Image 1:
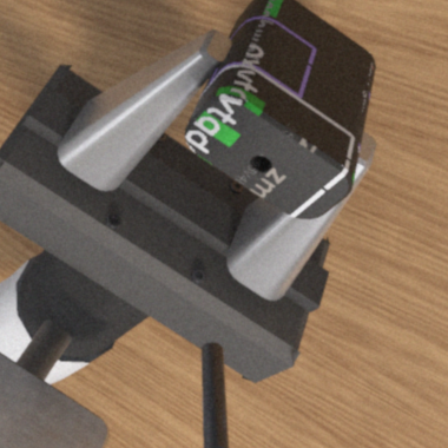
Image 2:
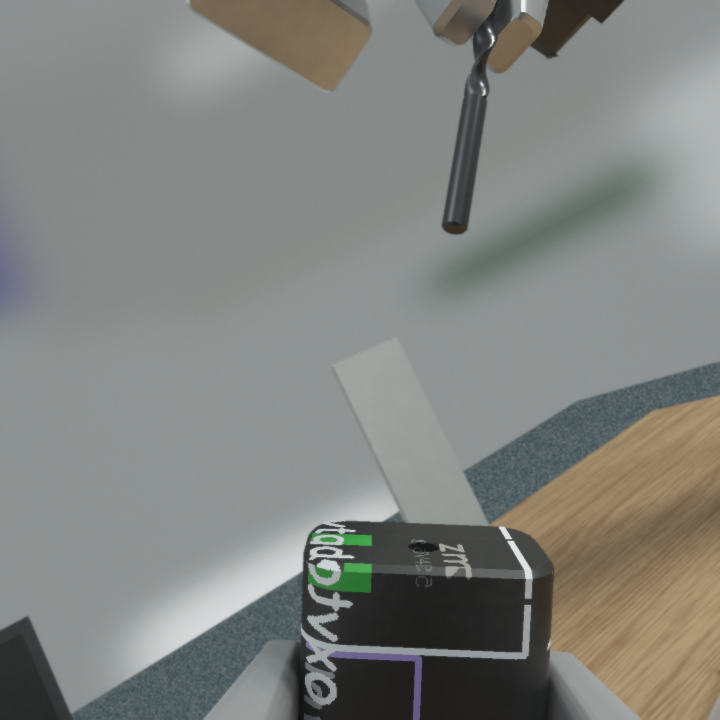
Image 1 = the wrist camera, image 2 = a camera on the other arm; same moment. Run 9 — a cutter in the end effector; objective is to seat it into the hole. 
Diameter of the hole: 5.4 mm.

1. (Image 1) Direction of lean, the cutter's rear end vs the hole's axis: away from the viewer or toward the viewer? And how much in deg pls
Toward, 13°

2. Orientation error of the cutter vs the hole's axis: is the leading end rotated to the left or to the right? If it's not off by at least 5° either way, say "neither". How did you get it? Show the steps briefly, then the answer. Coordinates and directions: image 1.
Leading end at x=212, y=348
20 mm back along its center line: x=215, y=429
If it were straight, that would be at x=184, y=435
The difference has a component of 27.3 px to the right
At about 5.58 px/mm, that's 27.3 / 5.58 = 4.9 mm
Its rear end leans asin(4.9 / 20) = 14° that way, so its leading end points to the left
Answer: Left

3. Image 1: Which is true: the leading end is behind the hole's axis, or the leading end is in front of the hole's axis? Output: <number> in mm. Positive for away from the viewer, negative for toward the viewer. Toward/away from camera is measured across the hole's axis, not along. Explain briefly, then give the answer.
Image 1: leading end at x=212, y=348, hole at x=261, y=164
Image 2: leading end at x=454, y=229, hole at x=423, y=545
Let g be the gap along the axis, d the offset away from image 1's camera, and s the offset to the right in image 1
s ≈ 2.4 mm
In image 1 it looks 38.8 mm out along the axis: 0.67 g + 0.74 d - 0.01 s = 38.8
In image 2 it looks 52.0 mm out along the axis: 0.94 g - 0.31 d + 0.16 s = 52.0
Solving: g = 55.6 mm, d = 2.1 mm
Answer: 2.1
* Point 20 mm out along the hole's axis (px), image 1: x=242, y=218
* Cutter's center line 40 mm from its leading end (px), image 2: x=486, y=34
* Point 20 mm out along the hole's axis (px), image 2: x=427, y=434
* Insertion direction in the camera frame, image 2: [-0.03, 1.00, 0.06]
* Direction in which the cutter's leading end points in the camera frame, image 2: [-0.18, 0.95, -0.24]
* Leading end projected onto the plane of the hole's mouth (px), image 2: x=440, y=548
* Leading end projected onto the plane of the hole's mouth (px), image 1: x=268, y=173

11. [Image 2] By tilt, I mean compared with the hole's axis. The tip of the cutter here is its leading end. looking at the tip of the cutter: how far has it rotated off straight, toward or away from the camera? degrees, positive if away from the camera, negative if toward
-18°

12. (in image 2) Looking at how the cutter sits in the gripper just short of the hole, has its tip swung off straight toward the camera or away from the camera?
Its tip has swung 18° toward the camera.
